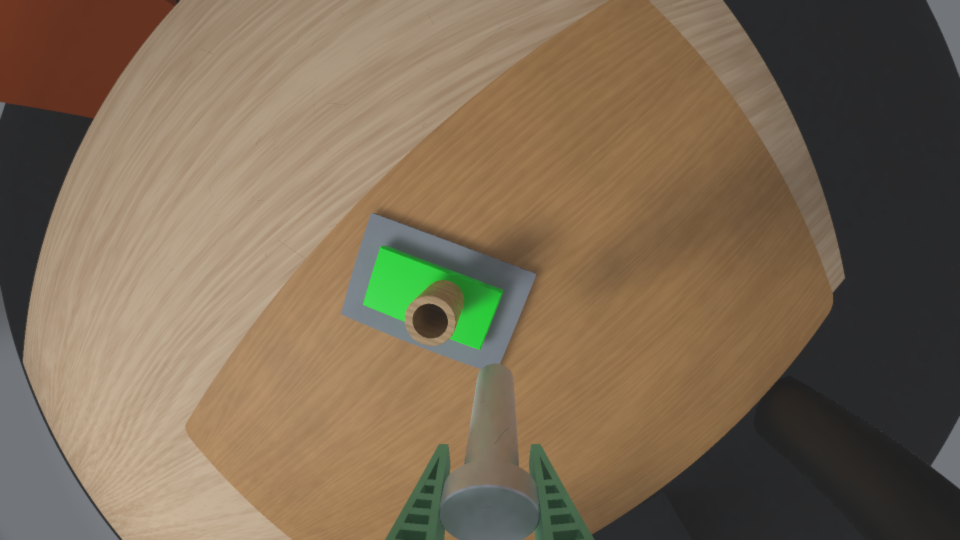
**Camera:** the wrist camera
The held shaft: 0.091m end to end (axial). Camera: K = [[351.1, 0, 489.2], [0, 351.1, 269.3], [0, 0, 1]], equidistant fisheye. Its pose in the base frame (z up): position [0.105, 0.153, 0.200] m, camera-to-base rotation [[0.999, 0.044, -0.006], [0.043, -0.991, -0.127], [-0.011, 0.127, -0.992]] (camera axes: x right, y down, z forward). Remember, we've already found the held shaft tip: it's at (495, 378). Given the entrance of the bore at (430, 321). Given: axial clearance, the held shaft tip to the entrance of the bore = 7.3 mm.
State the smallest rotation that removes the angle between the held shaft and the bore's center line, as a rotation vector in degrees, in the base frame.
[-1, 1, 0]

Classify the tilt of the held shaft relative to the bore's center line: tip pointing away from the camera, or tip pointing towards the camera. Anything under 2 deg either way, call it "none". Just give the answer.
none

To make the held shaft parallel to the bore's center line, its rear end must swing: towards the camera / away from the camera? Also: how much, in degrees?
Towards, 1.4 deg

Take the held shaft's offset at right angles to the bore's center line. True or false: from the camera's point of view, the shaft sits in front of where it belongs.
False

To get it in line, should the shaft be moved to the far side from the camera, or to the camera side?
To the camera side, 18.2 mm.

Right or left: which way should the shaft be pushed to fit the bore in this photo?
It should be pushed to the left.

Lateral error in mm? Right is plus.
38.1 mm

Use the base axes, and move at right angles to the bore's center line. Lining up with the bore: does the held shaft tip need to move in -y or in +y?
+y

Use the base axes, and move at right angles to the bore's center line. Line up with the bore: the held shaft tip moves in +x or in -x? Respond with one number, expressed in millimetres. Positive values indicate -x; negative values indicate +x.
+33.6
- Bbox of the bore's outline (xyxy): [412, 303, 447, 338]
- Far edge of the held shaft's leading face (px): (491, 389)
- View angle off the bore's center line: 18.8 deg
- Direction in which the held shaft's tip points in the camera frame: [0.03, -0.15, 0.99]
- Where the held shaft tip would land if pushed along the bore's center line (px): (495, 372)
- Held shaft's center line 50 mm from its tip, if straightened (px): (495, 434)
